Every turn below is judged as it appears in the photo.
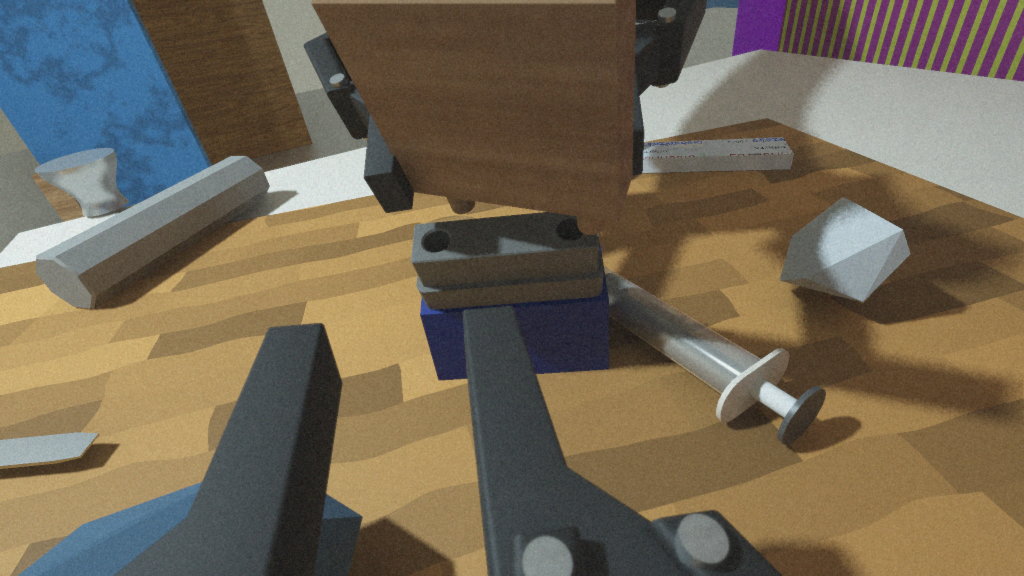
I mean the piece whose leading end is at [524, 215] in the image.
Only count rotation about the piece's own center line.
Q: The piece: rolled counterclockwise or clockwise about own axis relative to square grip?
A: Clockwise
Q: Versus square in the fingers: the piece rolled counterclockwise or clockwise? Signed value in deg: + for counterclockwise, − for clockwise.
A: -21.0
